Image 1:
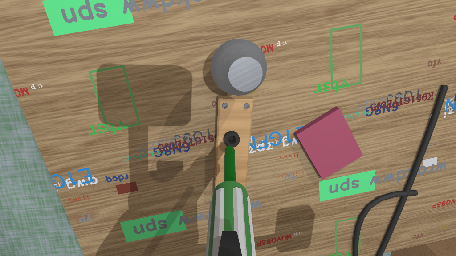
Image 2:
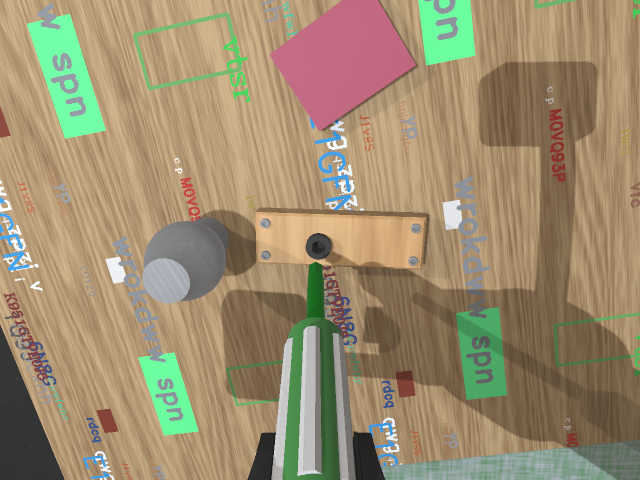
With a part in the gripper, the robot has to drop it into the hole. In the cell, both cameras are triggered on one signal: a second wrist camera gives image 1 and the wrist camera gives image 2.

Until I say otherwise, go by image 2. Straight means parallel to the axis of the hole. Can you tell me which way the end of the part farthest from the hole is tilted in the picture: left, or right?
Right
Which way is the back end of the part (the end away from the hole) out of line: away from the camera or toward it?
Away from the camera
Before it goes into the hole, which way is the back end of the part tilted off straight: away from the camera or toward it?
The back end is tilted 6° away from the camera.
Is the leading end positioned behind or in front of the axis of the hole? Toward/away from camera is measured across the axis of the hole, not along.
Behind
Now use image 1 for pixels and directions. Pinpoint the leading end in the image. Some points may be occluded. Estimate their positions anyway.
(229, 149)
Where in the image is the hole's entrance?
(231, 140)
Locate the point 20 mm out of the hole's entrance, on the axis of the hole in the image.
(235, 150)
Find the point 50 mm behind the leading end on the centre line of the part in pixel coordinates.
(229, 186)
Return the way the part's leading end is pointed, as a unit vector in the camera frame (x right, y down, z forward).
[0.00, -0.41, 0.91]
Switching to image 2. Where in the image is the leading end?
(315, 268)
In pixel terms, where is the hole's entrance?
(318, 247)
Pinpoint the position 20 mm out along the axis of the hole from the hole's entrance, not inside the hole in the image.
(315, 260)
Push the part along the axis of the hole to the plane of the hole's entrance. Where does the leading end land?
(318, 255)
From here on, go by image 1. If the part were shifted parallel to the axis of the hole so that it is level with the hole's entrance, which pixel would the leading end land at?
(226, 140)
